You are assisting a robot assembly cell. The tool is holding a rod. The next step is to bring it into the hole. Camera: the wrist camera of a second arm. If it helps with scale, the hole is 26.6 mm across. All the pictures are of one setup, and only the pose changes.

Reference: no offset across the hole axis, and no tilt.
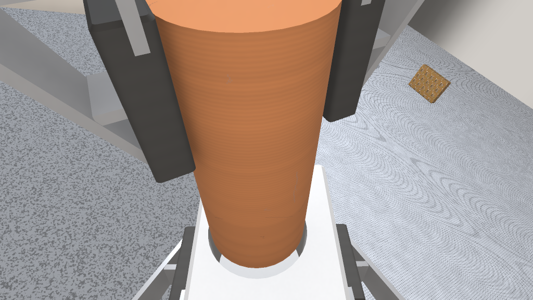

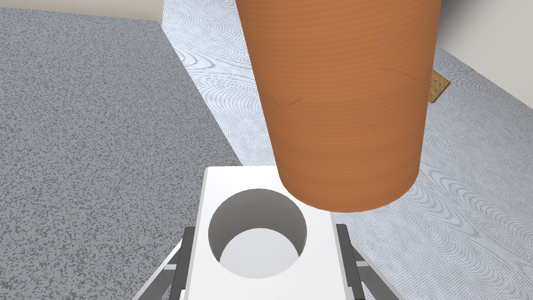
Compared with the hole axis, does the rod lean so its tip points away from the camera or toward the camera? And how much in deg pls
toward, 7.0°
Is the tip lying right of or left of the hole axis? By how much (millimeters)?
right, 17.1 mm
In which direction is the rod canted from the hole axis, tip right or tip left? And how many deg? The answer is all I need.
right, 12.7°

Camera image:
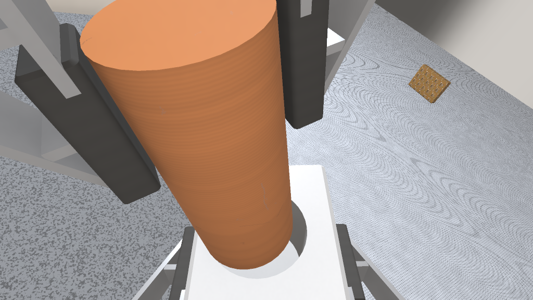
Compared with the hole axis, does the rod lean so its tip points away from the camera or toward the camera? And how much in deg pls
away, 2.3°
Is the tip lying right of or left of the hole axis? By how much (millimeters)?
left, 2.6 mm
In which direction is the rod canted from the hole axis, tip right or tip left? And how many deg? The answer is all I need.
right, 5.8°

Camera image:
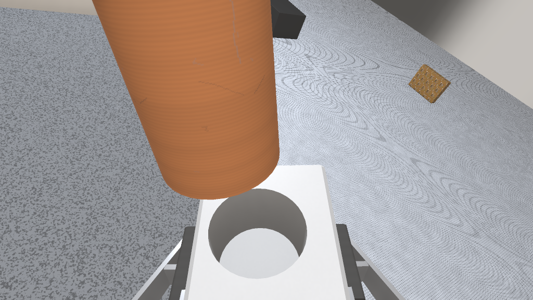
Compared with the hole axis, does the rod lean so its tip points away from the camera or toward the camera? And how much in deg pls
toward, 8.3°
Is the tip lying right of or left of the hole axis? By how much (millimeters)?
left, 6.6 mm
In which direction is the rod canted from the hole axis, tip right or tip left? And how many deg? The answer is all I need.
right, 2.7°

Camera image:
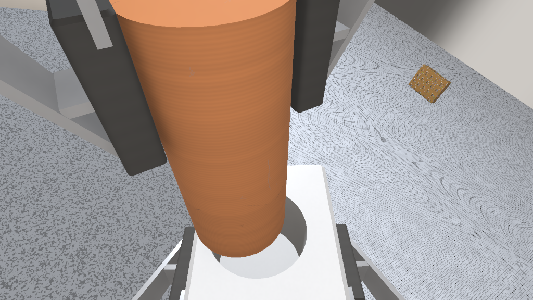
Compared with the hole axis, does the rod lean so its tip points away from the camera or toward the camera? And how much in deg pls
away, 0.4°
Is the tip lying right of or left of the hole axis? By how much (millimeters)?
left, 4.5 mm
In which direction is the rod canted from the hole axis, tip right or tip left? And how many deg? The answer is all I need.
right, 0.6°

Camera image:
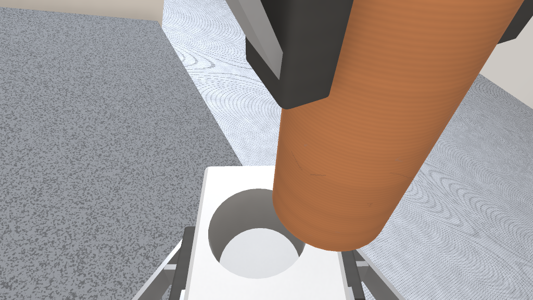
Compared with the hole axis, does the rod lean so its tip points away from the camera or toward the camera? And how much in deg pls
toward, 2.3°
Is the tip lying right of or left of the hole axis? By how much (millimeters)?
right, 16.1 mm
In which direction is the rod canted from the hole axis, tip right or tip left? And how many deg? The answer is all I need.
left, 3.2°

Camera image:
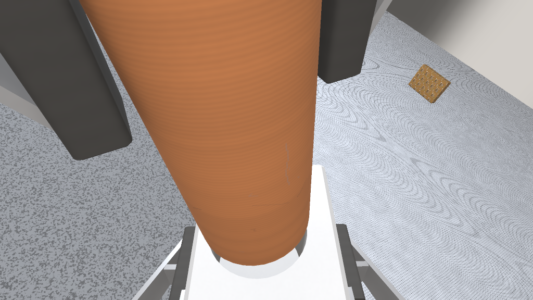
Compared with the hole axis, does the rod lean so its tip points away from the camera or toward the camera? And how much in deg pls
away, 1.8°
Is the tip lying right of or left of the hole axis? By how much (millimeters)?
left, 0.5 mm
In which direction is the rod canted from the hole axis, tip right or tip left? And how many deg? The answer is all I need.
right, 4.3°
